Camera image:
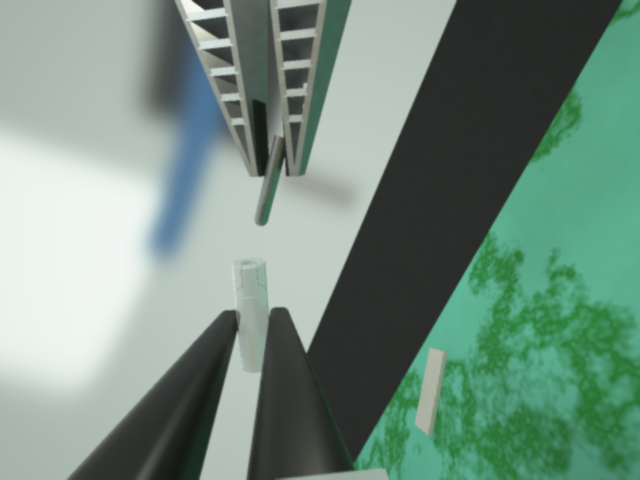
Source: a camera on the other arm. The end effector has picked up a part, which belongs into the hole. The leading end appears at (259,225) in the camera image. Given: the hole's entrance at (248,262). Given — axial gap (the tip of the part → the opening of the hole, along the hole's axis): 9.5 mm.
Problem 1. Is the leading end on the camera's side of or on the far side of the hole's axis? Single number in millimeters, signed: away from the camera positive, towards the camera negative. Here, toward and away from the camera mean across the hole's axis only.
+6.9
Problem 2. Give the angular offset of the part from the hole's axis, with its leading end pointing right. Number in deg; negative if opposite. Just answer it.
-16.6
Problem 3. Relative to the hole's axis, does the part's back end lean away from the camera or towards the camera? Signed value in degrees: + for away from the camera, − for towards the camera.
-9.1
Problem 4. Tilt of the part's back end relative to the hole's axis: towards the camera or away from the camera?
towards
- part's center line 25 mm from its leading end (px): (279,146)
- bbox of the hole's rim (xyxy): [240, 259, 256, 264]
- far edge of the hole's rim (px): (248,259)
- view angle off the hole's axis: 72.4°
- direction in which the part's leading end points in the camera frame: [-0.30, 0.90, 0.32]
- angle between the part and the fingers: 18.9°
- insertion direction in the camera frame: [0.02, 0.97, 0.25]
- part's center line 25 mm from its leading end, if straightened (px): (253,142)
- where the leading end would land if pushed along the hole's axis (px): (261,254)
